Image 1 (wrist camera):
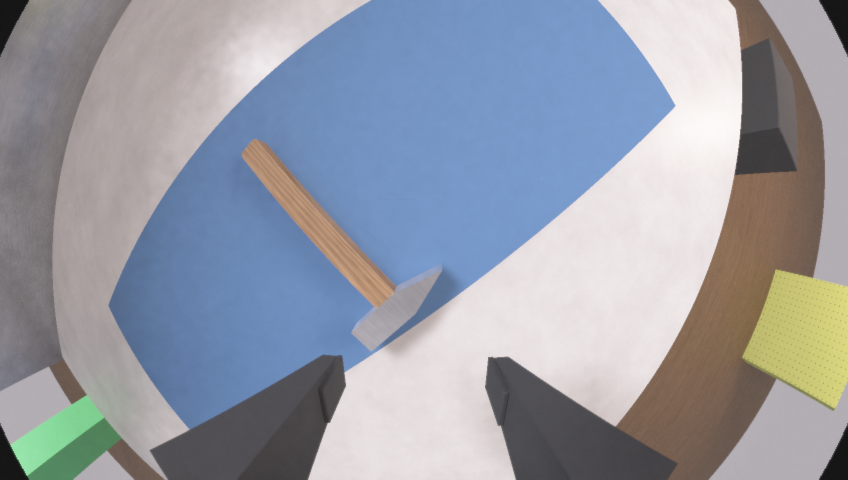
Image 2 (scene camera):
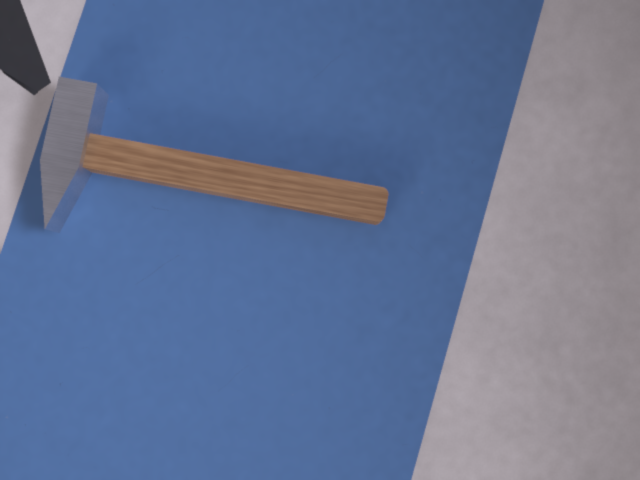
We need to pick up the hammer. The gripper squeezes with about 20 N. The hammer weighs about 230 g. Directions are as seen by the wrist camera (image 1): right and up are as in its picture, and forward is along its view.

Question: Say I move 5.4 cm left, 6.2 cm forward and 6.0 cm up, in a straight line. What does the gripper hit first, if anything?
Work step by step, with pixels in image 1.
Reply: Path of the gripper's tip: (414, 374) to (332, 235)
Height above the table: 9.9 cm to 3.1 cm
Nothing is in the way.
Answer: Nothing

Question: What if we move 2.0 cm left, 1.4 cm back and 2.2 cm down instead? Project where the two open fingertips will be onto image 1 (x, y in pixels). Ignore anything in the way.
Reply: (298, 421) and (440, 433)

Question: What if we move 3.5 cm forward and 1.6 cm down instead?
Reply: (361, 369) and (471, 370)
